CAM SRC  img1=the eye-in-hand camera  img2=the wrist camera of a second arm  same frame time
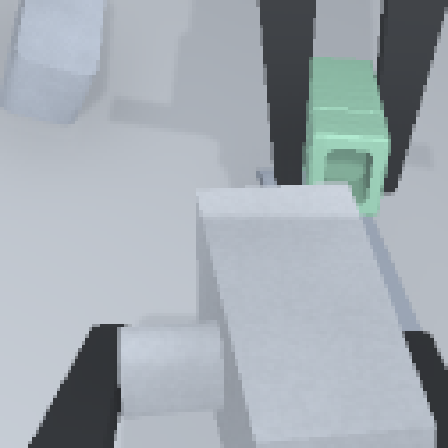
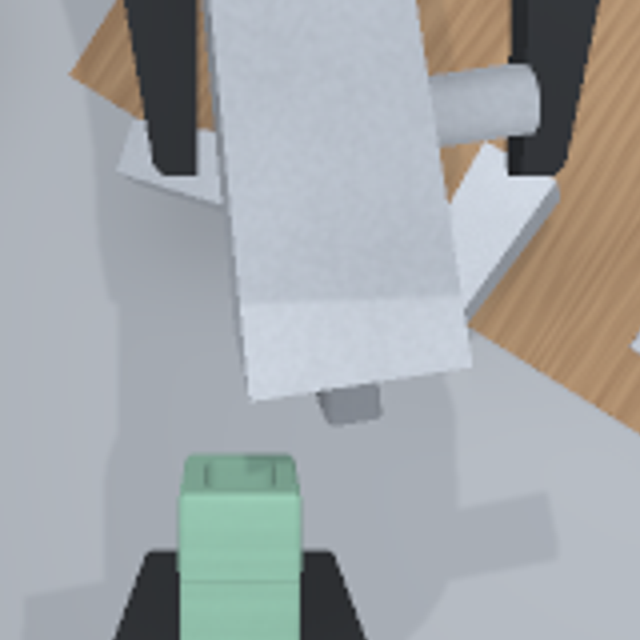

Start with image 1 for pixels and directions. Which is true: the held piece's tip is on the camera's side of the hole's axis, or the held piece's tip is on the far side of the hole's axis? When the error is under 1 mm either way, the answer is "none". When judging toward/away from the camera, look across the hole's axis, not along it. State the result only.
far side
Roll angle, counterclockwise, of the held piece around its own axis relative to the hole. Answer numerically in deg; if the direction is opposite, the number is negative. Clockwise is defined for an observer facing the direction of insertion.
3
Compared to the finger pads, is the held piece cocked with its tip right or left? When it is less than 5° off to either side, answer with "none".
left
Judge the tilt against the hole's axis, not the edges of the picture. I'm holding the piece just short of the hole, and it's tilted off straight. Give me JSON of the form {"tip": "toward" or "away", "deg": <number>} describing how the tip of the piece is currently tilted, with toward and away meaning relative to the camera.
{"tip": "away", "deg": 6}
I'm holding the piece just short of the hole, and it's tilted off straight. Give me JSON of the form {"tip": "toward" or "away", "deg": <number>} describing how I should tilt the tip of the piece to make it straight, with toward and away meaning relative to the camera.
{"tip": "toward", "deg": 6}
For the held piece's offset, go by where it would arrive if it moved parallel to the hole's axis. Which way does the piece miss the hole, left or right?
left
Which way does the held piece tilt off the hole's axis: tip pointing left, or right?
left
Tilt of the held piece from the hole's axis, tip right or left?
left
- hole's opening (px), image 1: [346, 177]
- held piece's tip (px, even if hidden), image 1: [264, 236]
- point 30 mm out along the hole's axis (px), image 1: [368, 340]
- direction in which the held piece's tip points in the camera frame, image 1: [-0.14, -0.35, 0.93]
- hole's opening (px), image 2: [240, 473]
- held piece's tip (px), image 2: [349, 409]
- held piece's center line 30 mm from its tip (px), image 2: [307, 74]
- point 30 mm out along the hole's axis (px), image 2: [240, 110]
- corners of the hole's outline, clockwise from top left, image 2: [205, 459], [274, 459], [277, 488], [202, 488]
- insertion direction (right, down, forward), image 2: [0.00, 0.99, 0.12]
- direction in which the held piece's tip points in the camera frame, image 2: [0.14, 0.96, 0.24]
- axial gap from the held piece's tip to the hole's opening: 3.7 mm
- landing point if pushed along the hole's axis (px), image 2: [348, 448]
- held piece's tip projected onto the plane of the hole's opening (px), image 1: [265, 219]
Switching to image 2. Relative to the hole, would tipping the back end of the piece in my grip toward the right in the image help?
Yes
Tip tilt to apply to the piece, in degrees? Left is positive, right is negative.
+8°
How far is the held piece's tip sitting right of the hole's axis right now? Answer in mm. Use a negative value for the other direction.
9.4
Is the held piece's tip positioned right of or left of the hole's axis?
right
